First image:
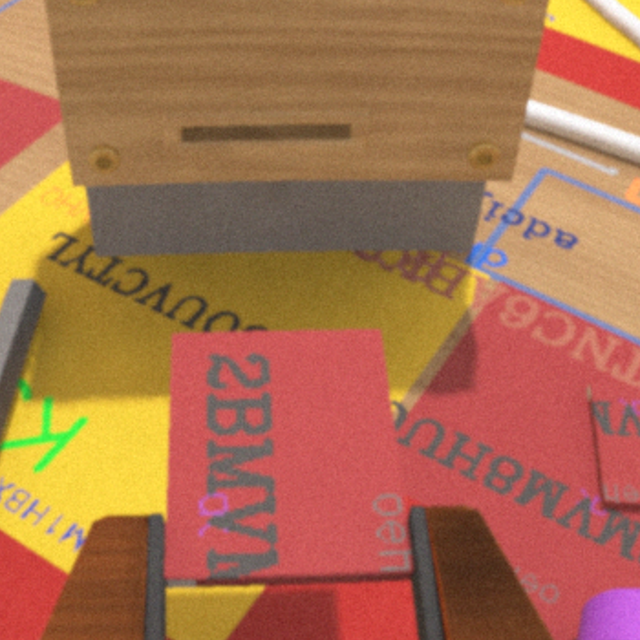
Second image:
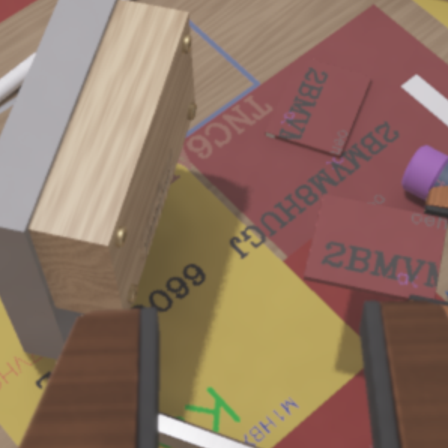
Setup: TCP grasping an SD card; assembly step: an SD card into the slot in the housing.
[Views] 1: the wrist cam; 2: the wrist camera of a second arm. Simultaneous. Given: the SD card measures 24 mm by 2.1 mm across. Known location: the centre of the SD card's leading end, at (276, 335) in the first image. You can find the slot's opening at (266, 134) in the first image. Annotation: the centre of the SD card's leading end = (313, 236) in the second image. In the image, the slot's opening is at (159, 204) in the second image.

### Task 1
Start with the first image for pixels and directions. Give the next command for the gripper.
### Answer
It's lined up and straight, so guide it straight in.
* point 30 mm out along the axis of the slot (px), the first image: (273, 279)
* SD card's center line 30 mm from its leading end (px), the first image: (288, 563)
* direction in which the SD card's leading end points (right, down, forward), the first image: [-0.05, -0.79, 0.60]
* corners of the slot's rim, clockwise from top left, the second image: (172, 161), (173, 167), (146, 249), (145, 243)
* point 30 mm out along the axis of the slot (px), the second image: (275, 228)
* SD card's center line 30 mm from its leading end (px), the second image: (432, 260)
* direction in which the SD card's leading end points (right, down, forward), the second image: [-0.98, -0.20, 0.10]
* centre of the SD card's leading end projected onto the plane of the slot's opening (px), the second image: (159, 204)
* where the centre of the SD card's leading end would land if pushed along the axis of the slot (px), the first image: (266, 134)
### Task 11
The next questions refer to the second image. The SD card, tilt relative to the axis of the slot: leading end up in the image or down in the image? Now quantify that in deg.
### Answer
0 degrees
